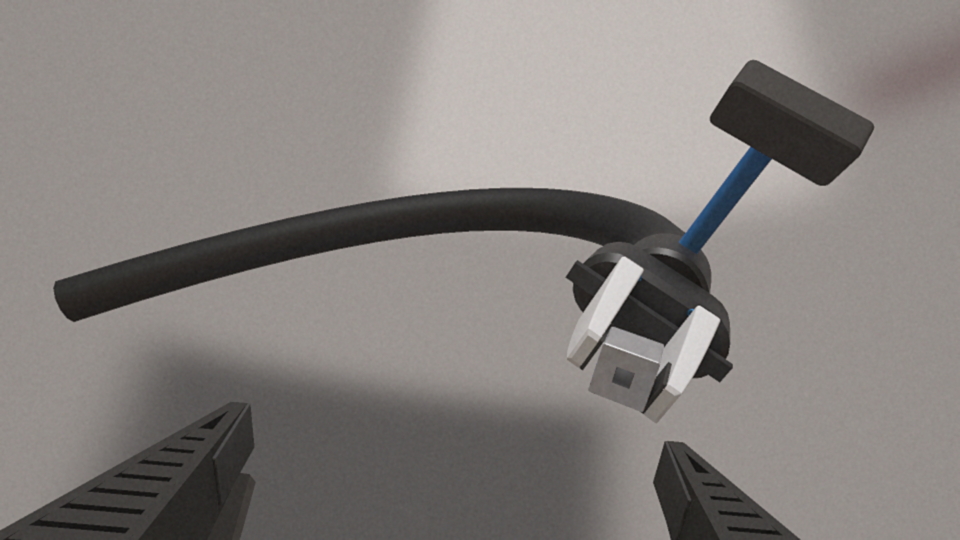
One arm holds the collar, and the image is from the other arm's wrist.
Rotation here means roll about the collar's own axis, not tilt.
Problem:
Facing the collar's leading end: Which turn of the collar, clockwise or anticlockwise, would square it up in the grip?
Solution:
Clockwise
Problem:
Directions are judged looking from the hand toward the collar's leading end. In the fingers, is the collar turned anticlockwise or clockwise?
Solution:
Clockwise
